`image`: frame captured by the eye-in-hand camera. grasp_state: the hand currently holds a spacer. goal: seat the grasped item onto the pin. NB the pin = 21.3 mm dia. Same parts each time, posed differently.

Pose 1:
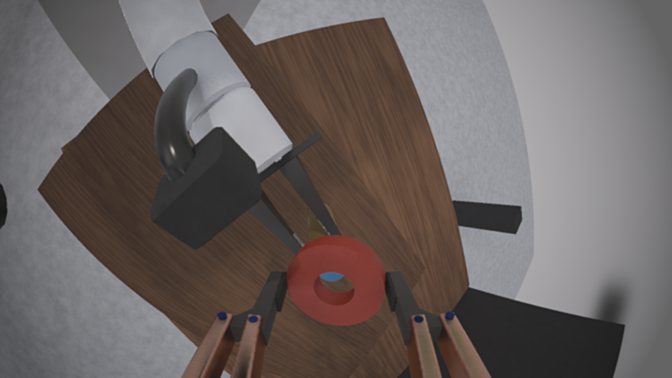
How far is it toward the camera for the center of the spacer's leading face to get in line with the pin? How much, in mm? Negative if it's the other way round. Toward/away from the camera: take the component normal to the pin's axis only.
-14.3

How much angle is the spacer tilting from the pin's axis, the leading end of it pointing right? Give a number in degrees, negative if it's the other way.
19
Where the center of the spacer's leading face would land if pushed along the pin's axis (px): (331, 252)
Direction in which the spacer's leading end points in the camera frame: [0.20, -0.24, 0.95]
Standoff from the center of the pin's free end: 31.4 mm

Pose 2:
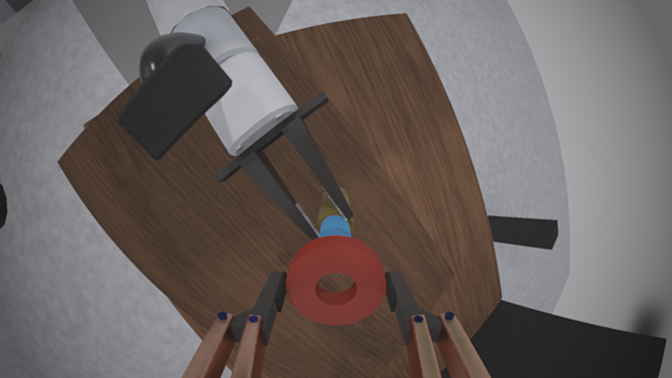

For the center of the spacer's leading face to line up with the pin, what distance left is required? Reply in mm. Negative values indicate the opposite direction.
0.7

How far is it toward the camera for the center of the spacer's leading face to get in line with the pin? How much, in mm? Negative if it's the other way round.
16.4

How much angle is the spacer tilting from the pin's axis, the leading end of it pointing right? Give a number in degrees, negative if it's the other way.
0
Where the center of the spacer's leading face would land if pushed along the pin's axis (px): (336, 264)
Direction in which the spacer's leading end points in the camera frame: [0.00, -0.25, 0.97]
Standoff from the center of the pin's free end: 16.6 mm

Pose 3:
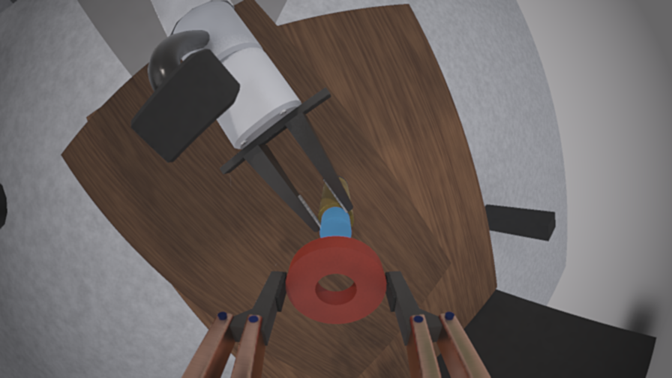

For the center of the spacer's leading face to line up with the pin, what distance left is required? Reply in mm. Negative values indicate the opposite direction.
0.3

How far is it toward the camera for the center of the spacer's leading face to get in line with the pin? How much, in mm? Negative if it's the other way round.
16.8

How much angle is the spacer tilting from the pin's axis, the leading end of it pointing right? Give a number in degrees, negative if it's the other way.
0
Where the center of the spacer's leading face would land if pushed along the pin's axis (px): (336, 254)
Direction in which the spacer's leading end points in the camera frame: [0.00, -0.30, 0.95]
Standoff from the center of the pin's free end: 27.7 mm

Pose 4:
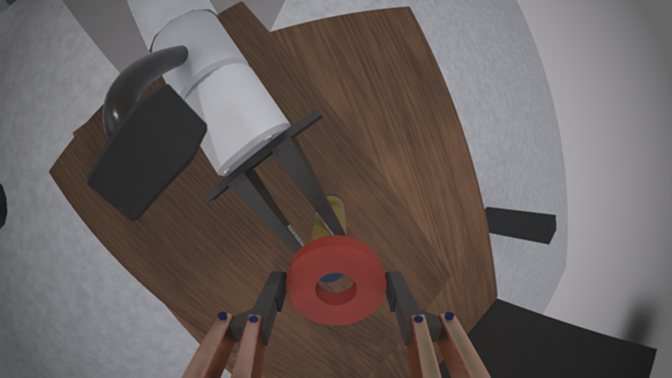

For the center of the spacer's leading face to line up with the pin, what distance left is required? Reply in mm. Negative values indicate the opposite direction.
5.4

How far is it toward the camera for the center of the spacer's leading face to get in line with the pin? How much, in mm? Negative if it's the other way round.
0.9

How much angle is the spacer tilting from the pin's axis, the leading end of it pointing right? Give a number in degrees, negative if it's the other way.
0
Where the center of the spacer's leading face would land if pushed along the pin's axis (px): (336, 270)
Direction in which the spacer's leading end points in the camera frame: [0.00, -0.25, 0.97]
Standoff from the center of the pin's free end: 7.8 mm

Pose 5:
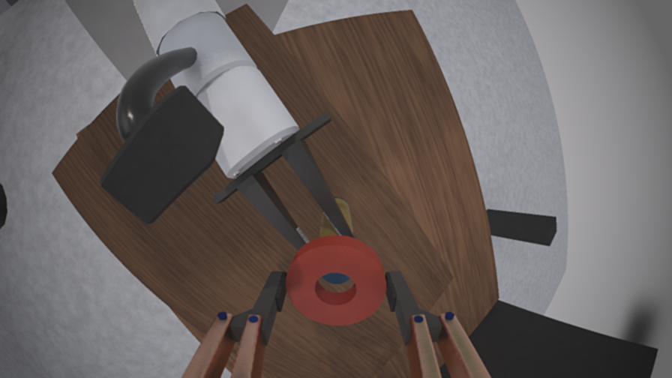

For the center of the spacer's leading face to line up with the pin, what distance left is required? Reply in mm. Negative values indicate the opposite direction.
0.0

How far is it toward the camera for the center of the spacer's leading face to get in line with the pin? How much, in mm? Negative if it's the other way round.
-0.6

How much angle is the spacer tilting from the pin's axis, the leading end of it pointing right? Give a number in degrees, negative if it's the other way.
3
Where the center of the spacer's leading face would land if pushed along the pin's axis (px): (336, 270)
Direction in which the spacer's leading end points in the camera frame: [0.05, -0.24, 0.97]
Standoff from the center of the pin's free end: 8.6 mm
